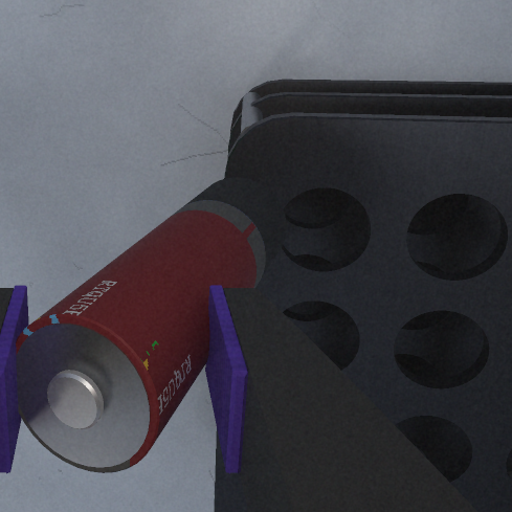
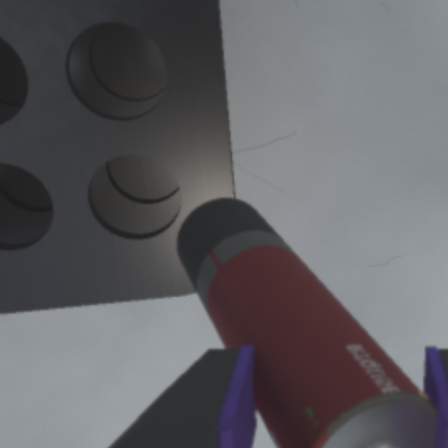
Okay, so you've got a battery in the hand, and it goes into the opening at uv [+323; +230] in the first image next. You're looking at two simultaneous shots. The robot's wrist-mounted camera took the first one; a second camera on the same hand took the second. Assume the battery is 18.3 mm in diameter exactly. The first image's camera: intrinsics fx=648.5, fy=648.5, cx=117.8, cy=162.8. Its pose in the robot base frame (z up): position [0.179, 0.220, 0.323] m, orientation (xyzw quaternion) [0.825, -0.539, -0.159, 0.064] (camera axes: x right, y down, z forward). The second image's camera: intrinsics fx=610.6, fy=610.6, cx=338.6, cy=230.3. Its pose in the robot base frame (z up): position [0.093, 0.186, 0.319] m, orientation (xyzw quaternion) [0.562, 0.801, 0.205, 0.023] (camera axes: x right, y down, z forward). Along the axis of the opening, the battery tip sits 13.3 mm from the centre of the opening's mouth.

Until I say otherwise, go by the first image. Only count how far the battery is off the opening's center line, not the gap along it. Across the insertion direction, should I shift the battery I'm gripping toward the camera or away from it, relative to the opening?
I should shift it away from the camera.
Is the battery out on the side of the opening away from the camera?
No
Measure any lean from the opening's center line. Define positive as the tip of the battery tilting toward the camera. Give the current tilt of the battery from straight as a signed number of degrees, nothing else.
-5.7
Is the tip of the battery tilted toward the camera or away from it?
away
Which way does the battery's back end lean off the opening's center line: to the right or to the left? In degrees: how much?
13.4 degrees left
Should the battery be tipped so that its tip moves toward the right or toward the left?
Its tip should move toward the left.
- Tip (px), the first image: [239, 222]
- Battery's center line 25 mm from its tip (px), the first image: [198, 266]
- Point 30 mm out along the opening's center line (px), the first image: [342, 297]
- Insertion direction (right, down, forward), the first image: [0.19, -0.28, 0.94]
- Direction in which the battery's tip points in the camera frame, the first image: [0.43, -0.20, 0.88]
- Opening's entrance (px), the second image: [135, 198]
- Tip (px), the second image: [221, 239]
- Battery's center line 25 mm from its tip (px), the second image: [262, 297]
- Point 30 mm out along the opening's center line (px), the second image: [115, 252]
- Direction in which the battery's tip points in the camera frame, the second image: [-0.43, -0.38, 0.82]
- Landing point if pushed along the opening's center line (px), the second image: [220, 217]
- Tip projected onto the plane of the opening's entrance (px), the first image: [240, 200]
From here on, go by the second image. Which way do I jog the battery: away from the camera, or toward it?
toward
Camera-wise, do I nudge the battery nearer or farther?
nearer
